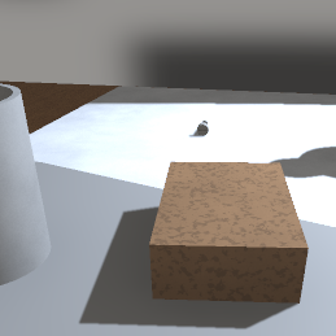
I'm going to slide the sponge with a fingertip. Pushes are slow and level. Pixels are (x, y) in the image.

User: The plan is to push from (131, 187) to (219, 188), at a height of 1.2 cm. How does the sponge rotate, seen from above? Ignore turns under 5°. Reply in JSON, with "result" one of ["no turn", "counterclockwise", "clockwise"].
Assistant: {"result": "clockwise"}
